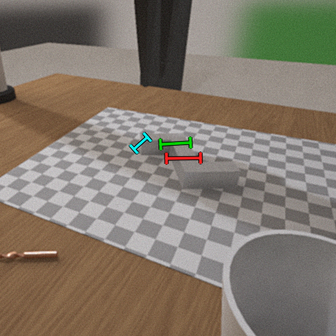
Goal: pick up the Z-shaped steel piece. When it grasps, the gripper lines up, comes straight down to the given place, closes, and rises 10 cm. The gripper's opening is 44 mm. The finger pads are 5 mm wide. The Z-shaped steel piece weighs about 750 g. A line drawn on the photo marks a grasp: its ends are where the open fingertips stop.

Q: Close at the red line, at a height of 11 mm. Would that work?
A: Yes
